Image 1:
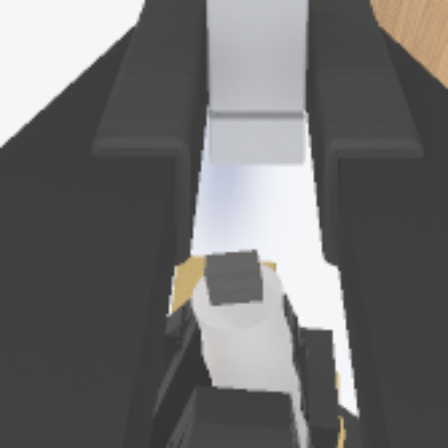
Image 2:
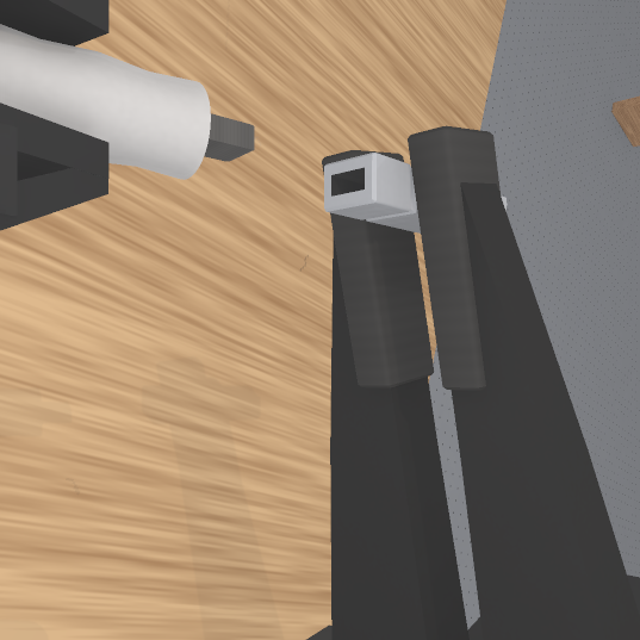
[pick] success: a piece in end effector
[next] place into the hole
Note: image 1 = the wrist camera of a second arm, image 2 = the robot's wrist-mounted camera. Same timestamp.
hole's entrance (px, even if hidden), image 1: (257, 146)
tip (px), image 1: (230, 260)
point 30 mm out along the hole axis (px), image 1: (256, 336)
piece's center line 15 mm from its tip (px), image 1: (247, 348)
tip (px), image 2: (241, 144)
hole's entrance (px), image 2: (347, 182)
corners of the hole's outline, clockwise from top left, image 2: (331, 175), (364, 167), (364, 189), (331, 196)
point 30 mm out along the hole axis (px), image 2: (99, 111)
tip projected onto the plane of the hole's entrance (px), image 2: (363, 180)
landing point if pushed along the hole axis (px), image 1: (229, 147)

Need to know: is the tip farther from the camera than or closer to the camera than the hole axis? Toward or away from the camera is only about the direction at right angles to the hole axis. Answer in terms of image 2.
closer

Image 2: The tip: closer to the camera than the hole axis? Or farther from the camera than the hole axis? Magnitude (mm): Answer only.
3.1 mm closer

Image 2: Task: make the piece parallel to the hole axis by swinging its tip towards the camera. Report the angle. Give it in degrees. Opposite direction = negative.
-8

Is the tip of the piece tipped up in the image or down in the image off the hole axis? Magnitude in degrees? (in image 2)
2° up

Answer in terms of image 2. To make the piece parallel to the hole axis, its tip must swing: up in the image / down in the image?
down

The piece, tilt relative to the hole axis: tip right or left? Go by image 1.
left
